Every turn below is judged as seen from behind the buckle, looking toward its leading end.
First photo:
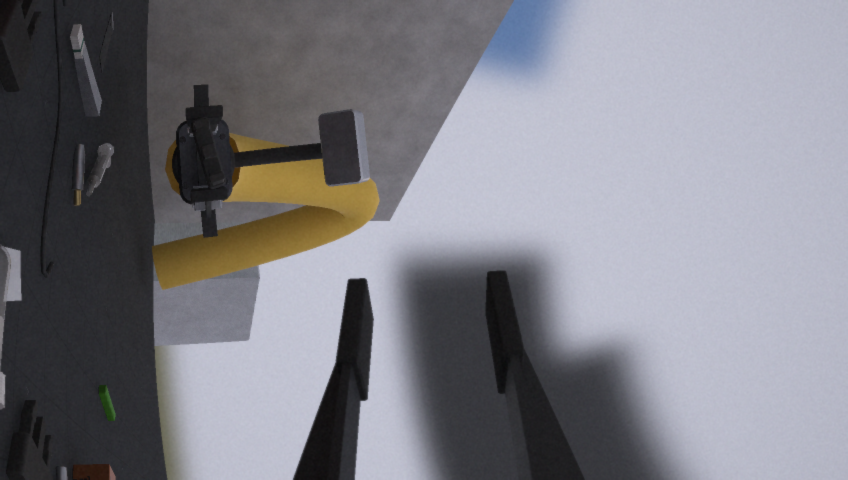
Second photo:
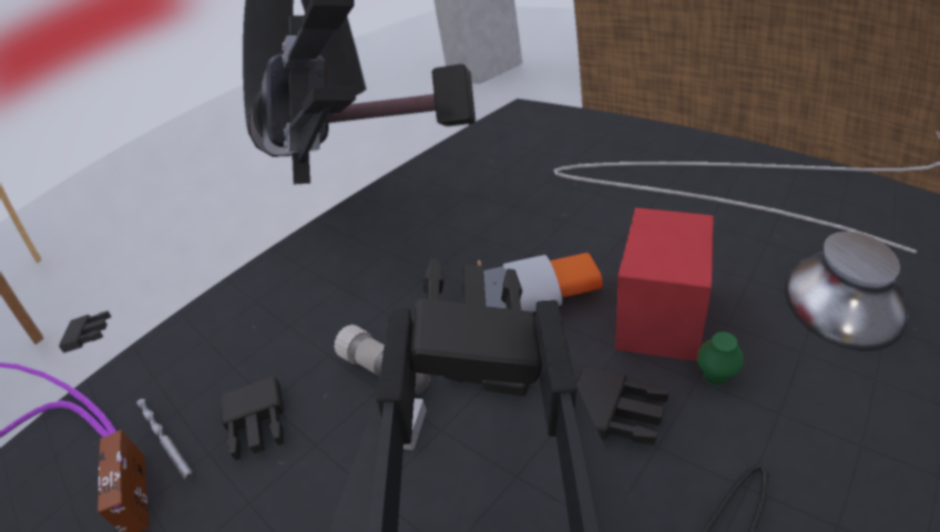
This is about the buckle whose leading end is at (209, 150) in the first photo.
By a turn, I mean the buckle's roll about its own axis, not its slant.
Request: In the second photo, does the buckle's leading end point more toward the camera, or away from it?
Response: away

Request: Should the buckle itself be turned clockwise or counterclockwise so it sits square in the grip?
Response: counterclockwise
